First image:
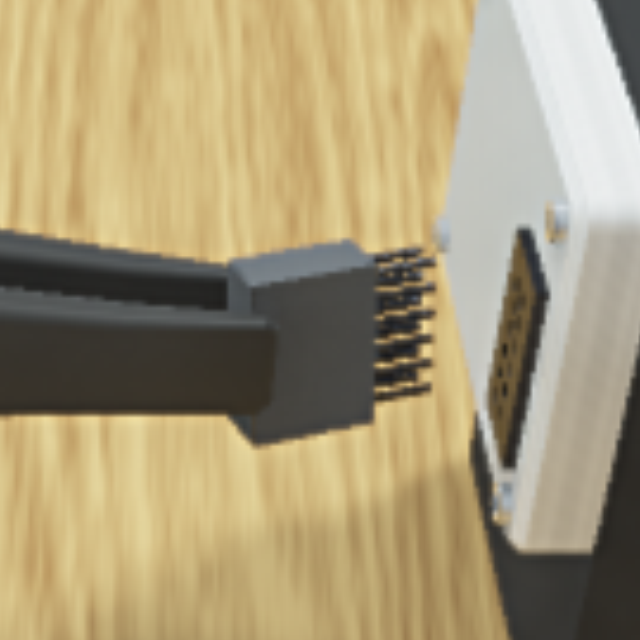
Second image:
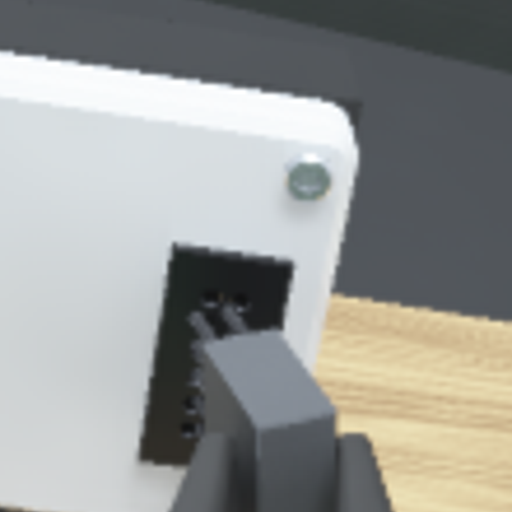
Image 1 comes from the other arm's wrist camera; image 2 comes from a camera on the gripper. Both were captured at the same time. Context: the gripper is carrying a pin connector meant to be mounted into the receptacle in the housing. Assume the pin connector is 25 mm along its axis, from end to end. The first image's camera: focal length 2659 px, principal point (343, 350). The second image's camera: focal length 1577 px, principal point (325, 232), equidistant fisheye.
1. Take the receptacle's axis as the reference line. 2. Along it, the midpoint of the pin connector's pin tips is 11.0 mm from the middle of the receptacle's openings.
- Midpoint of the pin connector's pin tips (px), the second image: (214, 383)
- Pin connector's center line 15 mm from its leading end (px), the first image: (317, 340)
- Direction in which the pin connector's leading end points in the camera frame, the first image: [0.91, -0.17, 0.38]
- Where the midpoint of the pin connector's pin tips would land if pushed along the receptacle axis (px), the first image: (512, 321)

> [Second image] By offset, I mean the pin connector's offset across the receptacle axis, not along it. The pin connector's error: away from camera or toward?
Toward the camera.

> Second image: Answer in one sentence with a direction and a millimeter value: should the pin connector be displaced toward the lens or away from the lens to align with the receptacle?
It should be displaced 3.8 mm away from the lens.

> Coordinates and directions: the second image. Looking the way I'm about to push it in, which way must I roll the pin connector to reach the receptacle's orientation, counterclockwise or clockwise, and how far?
Clockwise, 12°.

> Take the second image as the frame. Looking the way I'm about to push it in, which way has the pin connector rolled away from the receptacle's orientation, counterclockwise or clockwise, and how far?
Counterclockwise, 12°.
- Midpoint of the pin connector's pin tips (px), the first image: (426, 319)
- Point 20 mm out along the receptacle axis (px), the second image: (217, 456)
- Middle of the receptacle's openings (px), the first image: (508, 348)
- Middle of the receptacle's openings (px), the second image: (214, 367)

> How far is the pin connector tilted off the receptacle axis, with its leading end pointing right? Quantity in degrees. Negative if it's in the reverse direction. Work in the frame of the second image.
-17

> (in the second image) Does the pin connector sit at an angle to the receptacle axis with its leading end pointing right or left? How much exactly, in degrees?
17° left
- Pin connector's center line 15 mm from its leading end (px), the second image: (261, 457)
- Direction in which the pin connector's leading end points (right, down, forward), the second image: [-0.38, -0.42, 0.83]

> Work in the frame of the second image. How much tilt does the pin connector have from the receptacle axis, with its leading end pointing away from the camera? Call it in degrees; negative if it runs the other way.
-4

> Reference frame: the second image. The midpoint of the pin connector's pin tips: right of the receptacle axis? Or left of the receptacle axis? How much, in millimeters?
0.1 mm left
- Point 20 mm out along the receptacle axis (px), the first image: (353, 345)
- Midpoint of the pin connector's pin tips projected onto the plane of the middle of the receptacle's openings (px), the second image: (212, 338)

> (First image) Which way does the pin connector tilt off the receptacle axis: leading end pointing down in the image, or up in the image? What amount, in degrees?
11° up
